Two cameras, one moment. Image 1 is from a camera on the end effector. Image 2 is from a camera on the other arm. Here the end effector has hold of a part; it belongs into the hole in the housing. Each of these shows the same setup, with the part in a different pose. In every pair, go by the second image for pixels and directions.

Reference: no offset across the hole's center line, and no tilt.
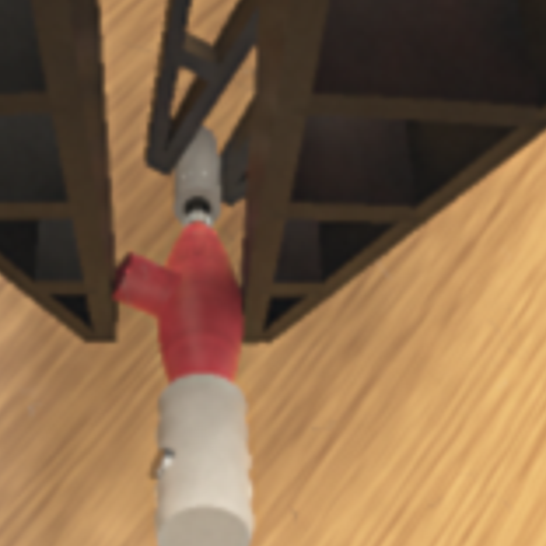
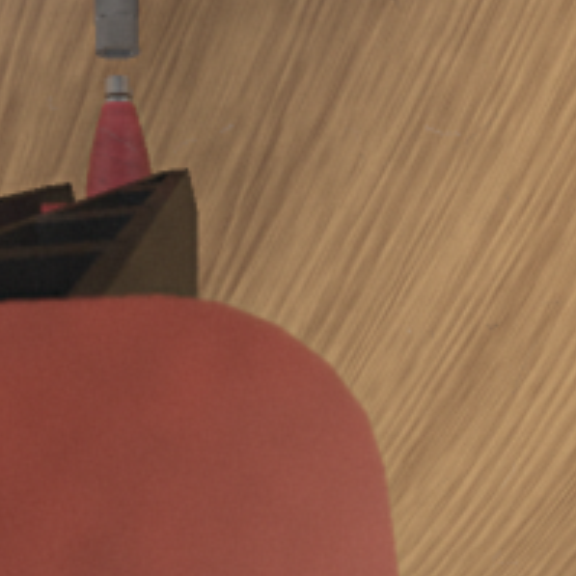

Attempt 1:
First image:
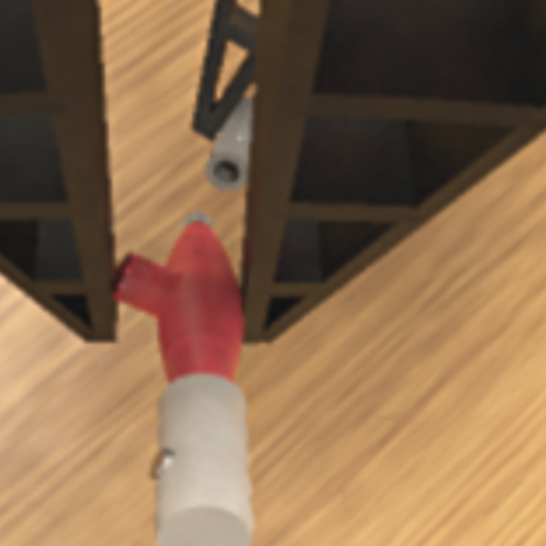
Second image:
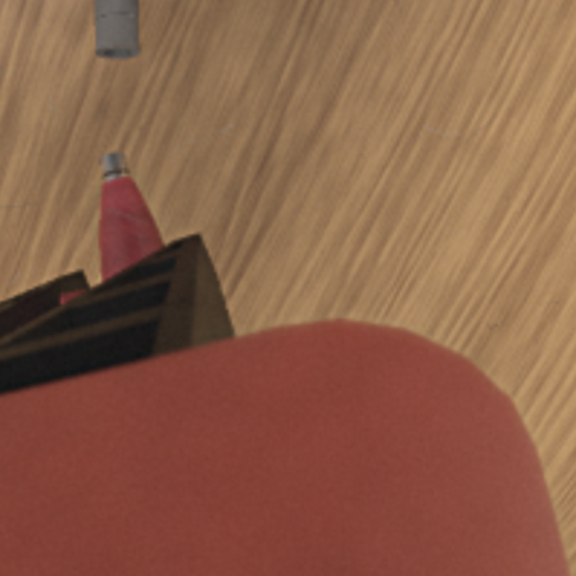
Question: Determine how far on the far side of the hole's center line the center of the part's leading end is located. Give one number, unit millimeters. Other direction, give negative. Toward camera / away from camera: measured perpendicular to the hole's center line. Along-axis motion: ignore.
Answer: +1.0

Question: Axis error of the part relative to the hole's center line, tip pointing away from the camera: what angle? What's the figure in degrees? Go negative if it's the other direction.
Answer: +5.8

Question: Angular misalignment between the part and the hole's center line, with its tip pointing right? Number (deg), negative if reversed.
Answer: -10.3

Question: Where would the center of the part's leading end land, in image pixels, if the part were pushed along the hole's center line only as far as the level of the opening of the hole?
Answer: [110, 54]

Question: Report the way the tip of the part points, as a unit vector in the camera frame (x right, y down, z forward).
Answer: [-0.20, -0.92, 0.32]

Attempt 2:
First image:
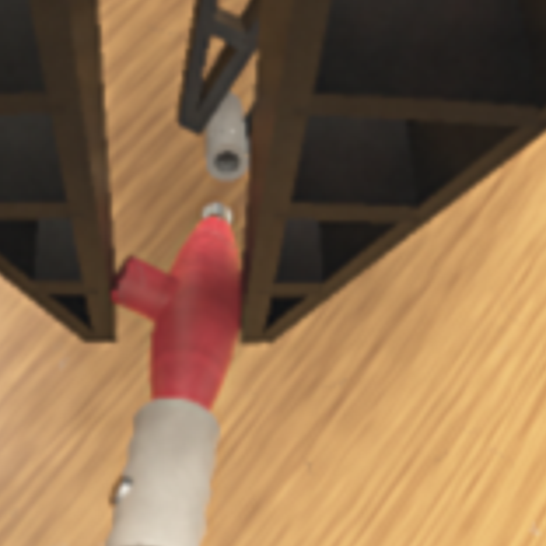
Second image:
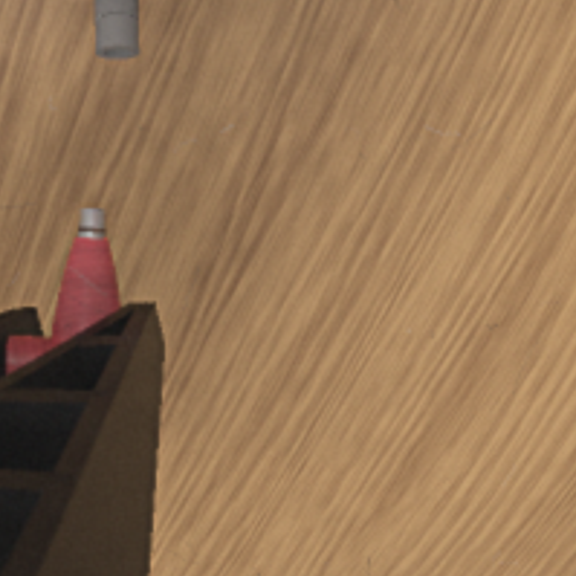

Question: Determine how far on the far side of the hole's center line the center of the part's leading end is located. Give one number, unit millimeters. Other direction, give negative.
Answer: -2.8

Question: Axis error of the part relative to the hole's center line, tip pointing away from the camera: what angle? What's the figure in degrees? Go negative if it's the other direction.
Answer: -9.5

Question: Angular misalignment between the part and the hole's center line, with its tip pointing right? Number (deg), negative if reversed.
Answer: +3.5

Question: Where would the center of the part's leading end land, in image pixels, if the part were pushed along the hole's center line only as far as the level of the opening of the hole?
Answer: [91, 47]

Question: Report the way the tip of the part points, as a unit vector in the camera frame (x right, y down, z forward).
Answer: [0.04, -1.00, 0.08]

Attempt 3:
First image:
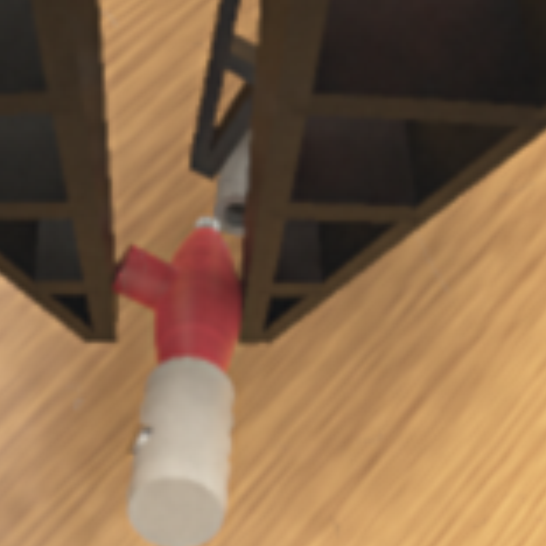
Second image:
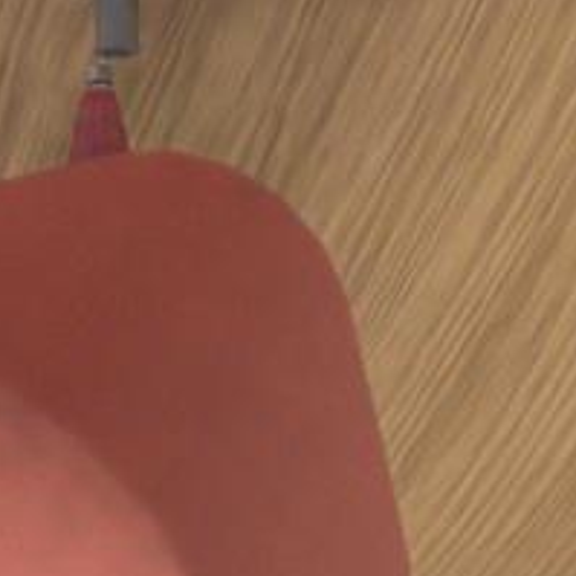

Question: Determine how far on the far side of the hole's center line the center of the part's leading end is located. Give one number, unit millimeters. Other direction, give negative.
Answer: +4.0

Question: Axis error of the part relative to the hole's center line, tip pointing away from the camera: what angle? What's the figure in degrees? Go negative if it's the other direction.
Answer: +4.2

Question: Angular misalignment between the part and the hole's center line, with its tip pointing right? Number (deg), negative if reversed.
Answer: +1.1

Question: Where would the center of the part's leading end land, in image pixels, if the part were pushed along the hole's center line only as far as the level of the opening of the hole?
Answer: [99, 60]

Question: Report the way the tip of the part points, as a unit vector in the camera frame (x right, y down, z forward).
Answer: [-0.01, -0.95, 0.31]
